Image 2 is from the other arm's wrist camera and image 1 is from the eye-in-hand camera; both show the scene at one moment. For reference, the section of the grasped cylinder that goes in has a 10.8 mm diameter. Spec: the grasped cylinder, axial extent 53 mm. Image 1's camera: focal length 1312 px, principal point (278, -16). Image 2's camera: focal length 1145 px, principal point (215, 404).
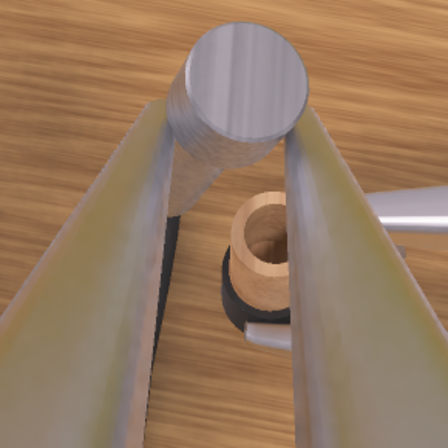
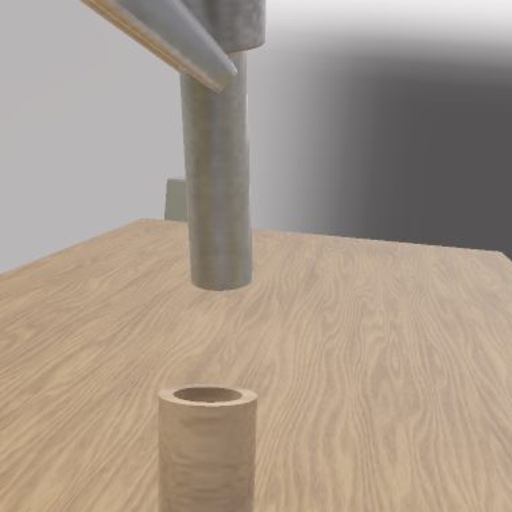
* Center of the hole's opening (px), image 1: (275, 233)
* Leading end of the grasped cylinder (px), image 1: (168, 185)
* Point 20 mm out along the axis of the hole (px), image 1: (280, 195)
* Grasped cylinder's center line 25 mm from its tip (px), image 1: (201, 141)
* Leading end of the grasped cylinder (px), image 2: (222, 279)
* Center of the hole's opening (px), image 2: (207, 394)
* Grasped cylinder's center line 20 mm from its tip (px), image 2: (217, 166)
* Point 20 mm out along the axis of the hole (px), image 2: (210, 271)
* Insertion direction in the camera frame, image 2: [-0.02, 0.97, 0.23]
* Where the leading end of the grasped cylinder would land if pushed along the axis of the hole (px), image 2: (220, 371)
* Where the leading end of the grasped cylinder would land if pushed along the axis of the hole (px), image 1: (171, 217)
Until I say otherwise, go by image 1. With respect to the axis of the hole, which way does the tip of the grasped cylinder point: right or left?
Left
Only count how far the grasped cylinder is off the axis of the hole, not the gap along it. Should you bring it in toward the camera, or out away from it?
In toward the camera
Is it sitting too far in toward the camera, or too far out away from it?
Too far out away from it
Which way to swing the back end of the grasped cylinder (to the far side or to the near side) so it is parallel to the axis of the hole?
Far side
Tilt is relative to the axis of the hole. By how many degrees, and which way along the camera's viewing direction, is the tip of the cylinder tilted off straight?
4° away from the camera
